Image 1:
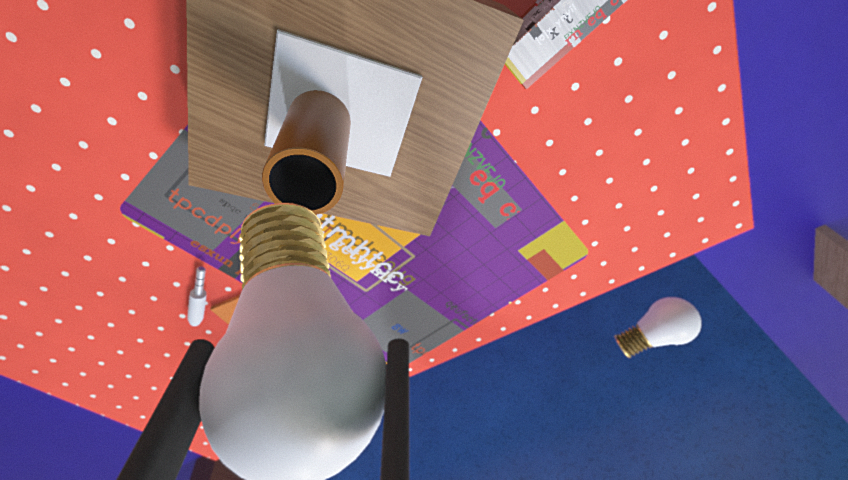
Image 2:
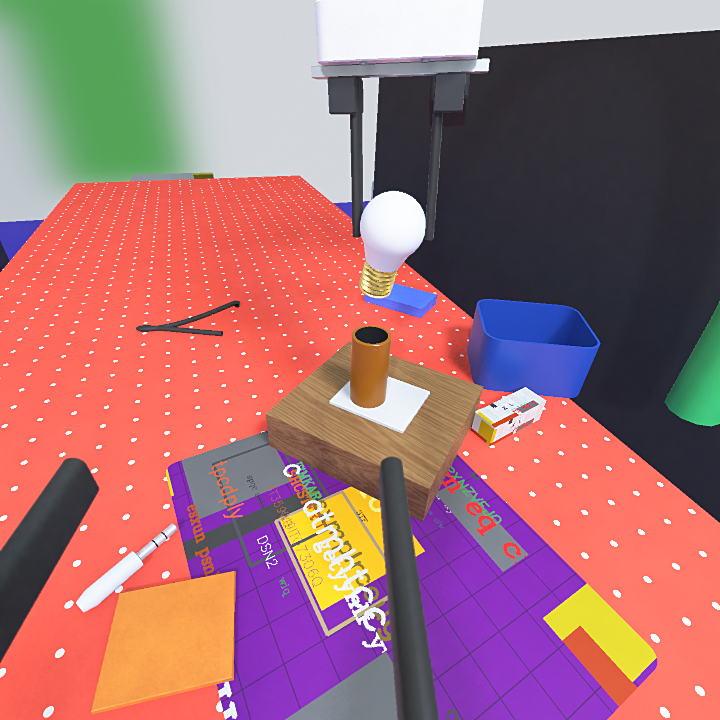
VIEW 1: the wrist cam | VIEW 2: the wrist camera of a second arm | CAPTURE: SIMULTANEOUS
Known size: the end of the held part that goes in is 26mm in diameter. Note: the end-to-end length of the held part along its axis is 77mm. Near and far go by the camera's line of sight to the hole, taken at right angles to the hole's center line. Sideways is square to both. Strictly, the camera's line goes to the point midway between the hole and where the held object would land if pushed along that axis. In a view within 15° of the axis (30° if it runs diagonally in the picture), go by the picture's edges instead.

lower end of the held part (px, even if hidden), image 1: (281, 228)
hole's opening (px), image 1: (303, 184)
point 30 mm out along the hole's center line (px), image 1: (291, 227)
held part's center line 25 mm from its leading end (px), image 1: (288, 290)
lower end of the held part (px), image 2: (374, 288)
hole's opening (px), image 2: (371, 334)
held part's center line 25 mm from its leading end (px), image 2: (382, 262)
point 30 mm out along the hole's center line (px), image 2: (373, 301)
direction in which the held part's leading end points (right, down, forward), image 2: [-0.20, 0.65, 0.73]
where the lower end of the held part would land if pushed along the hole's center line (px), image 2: (372, 331)
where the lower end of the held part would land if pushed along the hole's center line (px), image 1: (298, 171)
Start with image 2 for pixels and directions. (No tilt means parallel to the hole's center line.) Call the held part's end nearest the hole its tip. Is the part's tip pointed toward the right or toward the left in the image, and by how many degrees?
Toward the left, 10°
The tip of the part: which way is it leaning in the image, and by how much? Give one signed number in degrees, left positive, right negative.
10°
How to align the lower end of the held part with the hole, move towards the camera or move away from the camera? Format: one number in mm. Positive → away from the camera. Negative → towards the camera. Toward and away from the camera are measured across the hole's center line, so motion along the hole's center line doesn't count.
-6
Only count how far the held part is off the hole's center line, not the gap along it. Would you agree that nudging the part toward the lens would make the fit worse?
No
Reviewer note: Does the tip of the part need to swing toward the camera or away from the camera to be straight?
The tip needs to swing 13° toward the camera.
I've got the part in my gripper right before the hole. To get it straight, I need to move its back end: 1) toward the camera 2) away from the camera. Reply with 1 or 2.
2
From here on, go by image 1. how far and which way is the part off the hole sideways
3 mm left
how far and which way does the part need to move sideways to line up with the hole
3 mm right
